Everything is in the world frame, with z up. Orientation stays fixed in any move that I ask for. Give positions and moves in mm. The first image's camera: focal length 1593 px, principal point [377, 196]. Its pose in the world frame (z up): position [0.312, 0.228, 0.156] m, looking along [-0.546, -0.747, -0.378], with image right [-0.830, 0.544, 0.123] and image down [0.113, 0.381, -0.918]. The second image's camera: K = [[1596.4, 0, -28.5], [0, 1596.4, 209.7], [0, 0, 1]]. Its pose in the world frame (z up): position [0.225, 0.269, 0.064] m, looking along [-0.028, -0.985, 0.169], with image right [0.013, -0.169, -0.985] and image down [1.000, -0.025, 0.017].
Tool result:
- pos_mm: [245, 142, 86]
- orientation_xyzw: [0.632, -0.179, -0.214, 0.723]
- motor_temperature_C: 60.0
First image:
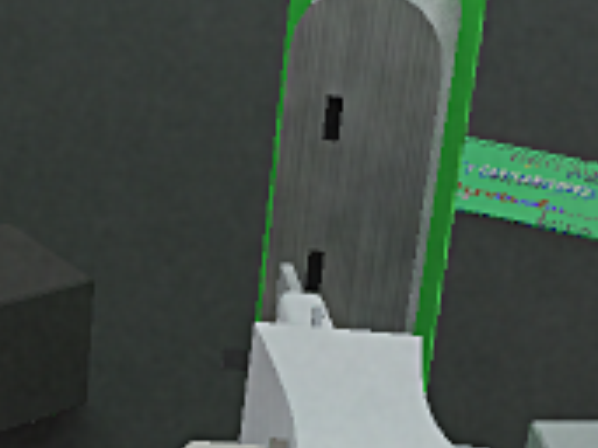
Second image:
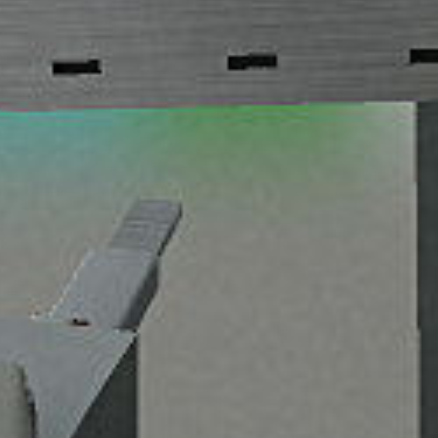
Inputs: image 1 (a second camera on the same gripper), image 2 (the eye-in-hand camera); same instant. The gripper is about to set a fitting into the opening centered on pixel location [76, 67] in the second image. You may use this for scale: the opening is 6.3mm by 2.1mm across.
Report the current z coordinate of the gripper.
86
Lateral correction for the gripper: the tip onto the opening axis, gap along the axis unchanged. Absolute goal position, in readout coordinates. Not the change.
[245, 142, 98]
